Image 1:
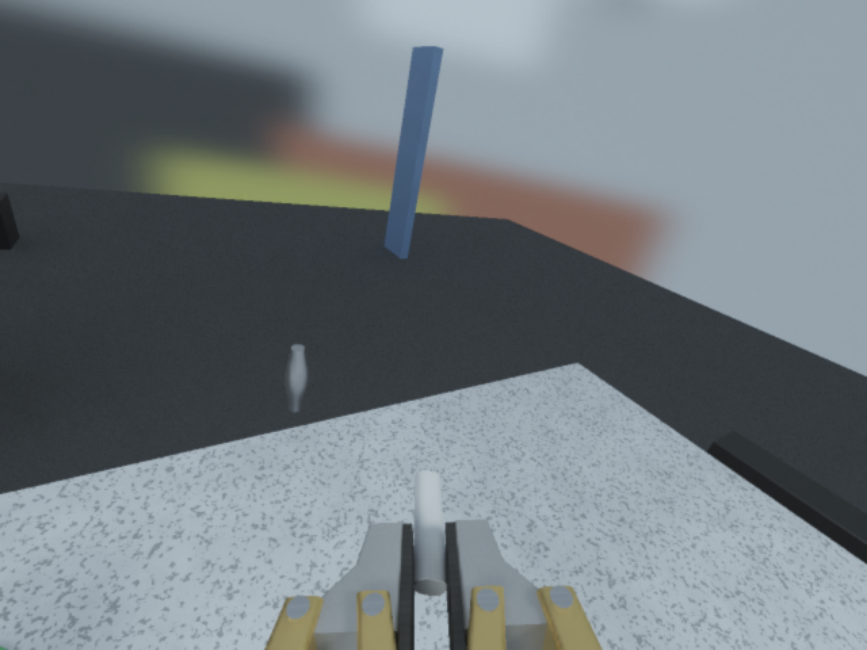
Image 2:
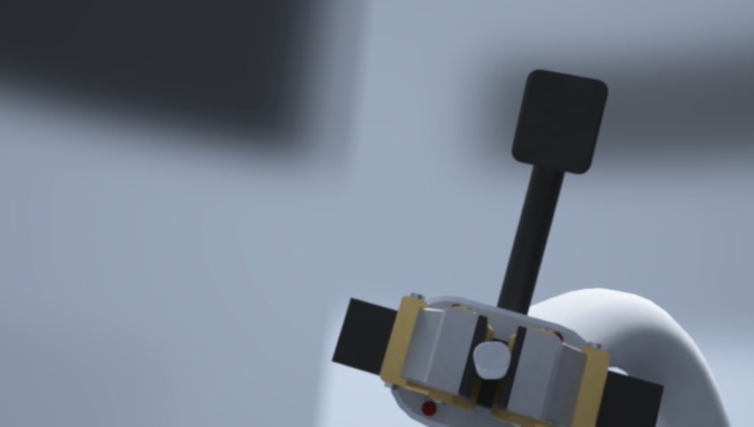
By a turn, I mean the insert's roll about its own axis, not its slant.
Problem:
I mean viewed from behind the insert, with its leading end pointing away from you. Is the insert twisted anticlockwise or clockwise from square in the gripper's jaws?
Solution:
clockwise

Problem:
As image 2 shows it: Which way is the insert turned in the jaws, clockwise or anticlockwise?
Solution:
anticlockwise
